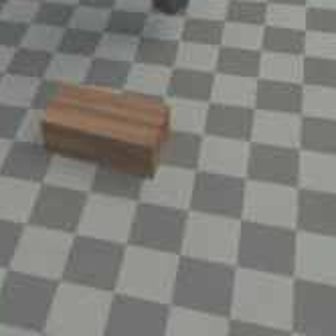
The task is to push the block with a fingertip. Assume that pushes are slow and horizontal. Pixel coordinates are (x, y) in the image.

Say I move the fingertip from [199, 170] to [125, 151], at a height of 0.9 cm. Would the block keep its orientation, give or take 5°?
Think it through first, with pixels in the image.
In the image, it goes mostly left.
The center of mass is at [106, 128].
The push's line passes below the center of mass.
Pushing left, below the center of mass, turns it clockwise.
Answer: No
